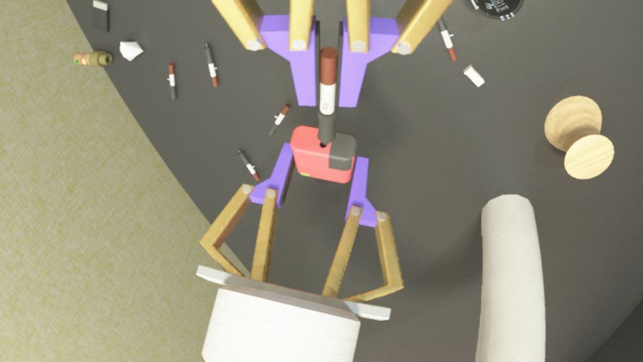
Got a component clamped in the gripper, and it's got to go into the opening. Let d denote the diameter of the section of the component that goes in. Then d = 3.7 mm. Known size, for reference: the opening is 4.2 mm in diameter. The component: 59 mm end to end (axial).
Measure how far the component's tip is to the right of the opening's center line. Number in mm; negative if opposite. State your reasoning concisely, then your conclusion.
Tip at (326, 142), opening at (323, 144)
Gap along the axis ≈ 12.7 mm
Pushed straight in, it lands at (326, 151)
Its miss has a component of 3.1 px to the right
Scale that way ≈ 1.87 px/mm
Offset = 3.1 / 1.87 = 1.7 mm
=> +1.7

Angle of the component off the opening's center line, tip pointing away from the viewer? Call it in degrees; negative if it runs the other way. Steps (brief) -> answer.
If it were straight, the component would be seen about 23° from end-on
It's seen about 33° from end-on
Its back end leans 33 - 23 = 10° away from the viewer, so its tip points toward the viewer
=> -10

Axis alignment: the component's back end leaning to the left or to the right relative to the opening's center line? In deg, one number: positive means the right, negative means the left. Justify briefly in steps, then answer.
Tip at (326, 142)
50 mm back along its center line: (328, 70)
If it were straight, that would be at (324, 88)
The difference has a component of 4.7 px to the right
At about 2.68 px/mm, that's 4.7 / 2.68 = 1.8 mm
Its back end leans asin(1.8 / 50) = 2° that way, so its tip points to the left
=> +2

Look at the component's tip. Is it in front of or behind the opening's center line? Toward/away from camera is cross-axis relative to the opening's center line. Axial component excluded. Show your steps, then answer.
Tip at (326, 142), opening at (323, 144)
Gap along the axis ≈ 12.7 mm
Pushed straight in, it lands at (326, 151)
Its miss has a component of 7.2 px toward the viewer
Scale that way ≈ 1.72 px/mm
Offset = 7.2 / 1.72 = 4.2 mm
=> in front

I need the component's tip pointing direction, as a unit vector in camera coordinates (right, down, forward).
[0.00, 0.45, 0.89]

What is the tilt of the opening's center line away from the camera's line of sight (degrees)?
23 degrees

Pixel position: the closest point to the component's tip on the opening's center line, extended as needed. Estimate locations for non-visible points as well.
(322, 134)

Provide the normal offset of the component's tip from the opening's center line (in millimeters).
4.5 mm
